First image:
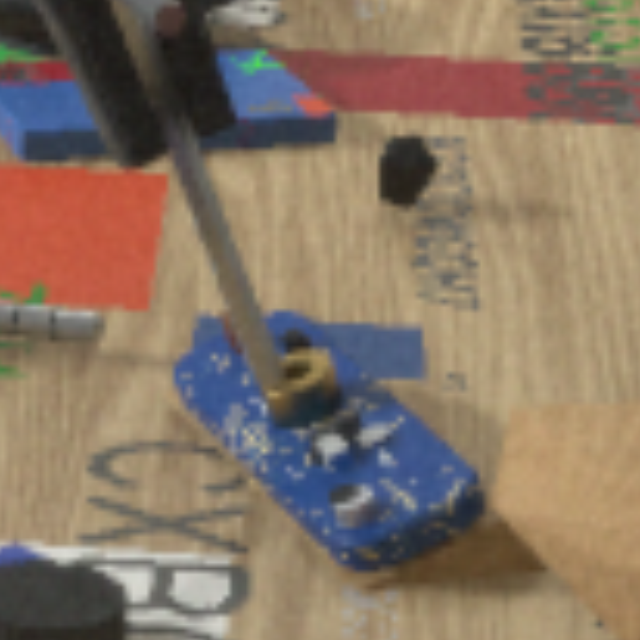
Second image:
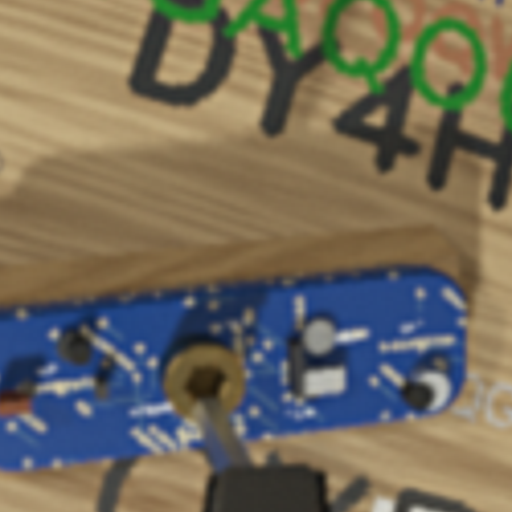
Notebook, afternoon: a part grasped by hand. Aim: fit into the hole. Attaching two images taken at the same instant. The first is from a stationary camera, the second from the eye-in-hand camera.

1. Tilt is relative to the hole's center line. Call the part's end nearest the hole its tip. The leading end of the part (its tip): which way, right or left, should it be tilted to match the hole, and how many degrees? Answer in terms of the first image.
Left, 1.5°

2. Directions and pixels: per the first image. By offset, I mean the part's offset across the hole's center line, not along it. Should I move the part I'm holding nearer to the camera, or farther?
I should move it farther.

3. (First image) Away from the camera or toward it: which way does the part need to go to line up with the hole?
away

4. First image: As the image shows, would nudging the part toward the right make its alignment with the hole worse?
No
